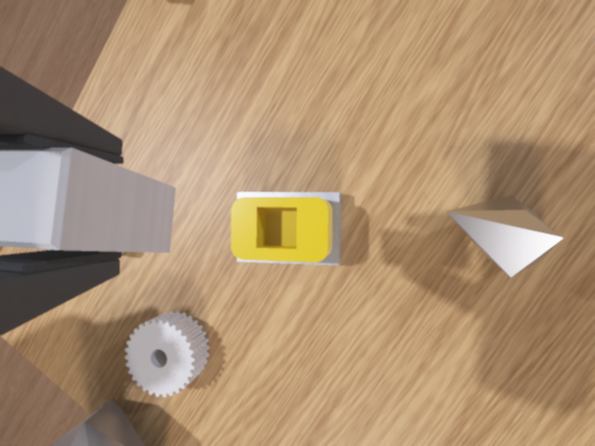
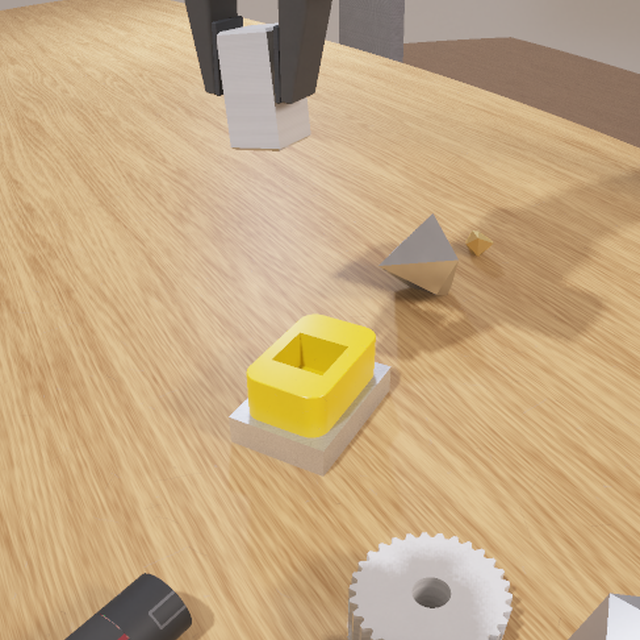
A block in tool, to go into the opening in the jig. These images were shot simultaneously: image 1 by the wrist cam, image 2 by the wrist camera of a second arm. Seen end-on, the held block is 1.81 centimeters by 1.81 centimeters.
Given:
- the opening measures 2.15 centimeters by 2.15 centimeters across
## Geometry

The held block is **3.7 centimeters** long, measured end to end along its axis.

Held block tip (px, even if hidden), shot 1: (145, 219)
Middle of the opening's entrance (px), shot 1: (276, 227)
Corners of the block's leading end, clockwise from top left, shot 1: (122, 190), (174, 191), (168, 249), (117, 246)
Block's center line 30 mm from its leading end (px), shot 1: (51, 202)
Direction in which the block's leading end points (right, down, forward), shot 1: [0.18, 0.10, 0.98]
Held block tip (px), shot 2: (271, 143)
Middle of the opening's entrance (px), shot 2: (310, 353)
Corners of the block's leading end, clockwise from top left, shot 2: (235, 149), (264, 137), (306, 138), (279, 151)
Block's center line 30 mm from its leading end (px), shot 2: (260, 48)
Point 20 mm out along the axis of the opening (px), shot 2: (310, 307)
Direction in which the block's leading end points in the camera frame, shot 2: [0.10, 0.89, 0.44]
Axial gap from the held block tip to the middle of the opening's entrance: 8.5 cm
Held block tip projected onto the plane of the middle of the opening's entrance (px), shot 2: (278, 369)
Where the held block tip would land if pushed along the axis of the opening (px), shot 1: (249, 217)
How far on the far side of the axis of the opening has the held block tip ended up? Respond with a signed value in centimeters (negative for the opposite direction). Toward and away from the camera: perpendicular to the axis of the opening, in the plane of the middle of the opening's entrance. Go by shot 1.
1.4
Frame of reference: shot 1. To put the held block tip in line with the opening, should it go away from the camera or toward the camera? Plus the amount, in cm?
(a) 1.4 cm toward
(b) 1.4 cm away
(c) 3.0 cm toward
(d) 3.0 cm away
a
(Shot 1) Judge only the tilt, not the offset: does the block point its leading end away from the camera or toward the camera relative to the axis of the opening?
Away
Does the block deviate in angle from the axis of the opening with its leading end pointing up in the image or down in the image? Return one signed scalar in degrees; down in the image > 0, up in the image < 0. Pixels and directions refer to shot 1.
7
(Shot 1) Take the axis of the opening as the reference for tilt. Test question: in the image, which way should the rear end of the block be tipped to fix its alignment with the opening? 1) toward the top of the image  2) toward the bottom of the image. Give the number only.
2
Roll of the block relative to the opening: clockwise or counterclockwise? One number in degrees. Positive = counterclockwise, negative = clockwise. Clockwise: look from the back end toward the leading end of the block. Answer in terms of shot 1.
-1
